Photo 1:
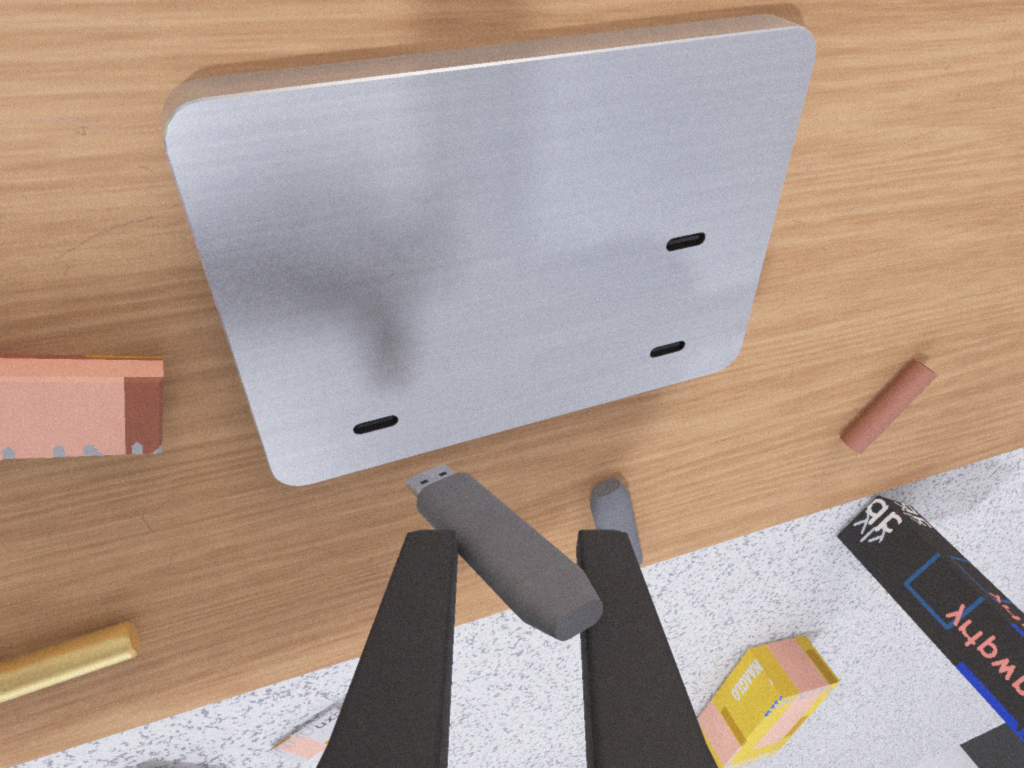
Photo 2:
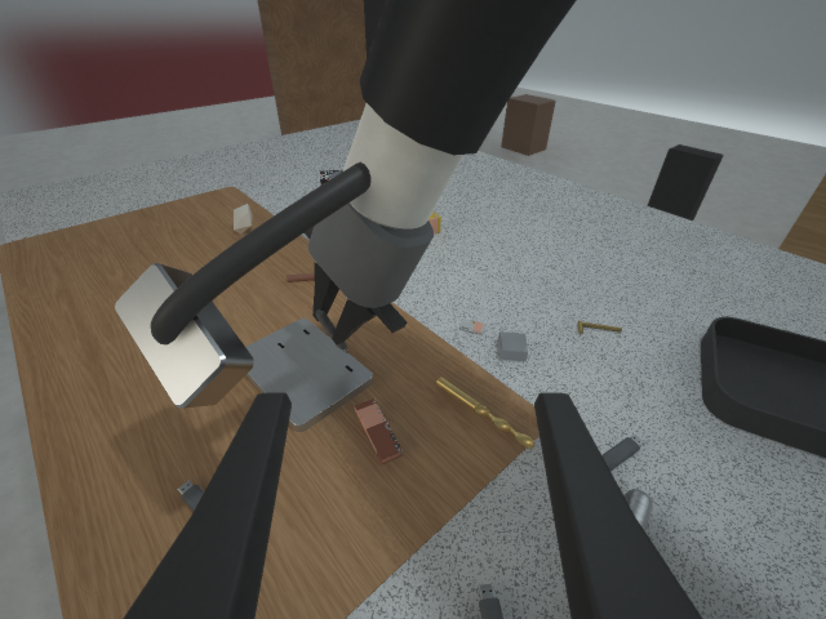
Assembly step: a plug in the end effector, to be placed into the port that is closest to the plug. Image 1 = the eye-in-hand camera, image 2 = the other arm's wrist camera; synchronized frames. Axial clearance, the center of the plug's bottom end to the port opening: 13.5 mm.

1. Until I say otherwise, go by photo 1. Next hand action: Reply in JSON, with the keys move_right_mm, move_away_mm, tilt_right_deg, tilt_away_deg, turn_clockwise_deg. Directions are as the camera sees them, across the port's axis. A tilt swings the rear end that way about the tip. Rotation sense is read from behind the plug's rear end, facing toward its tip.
{"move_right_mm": -5.2, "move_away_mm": -3.5, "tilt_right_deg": -14, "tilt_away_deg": 15, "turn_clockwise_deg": 0}
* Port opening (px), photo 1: (376, 424)
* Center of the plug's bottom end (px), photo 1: (426, 476)
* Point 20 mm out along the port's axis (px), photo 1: (403, 501)
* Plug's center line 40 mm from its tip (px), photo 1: (554, 596)
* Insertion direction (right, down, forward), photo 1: [-0.37, -0.60, 0.71]
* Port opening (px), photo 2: (349, 368)
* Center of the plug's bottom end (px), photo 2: (346, 351)
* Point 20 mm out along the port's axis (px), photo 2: (347, 350)
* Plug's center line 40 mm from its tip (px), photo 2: (322, 317)
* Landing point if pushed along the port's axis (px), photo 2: (347, 363)
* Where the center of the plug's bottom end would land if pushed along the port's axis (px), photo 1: (407, 427)
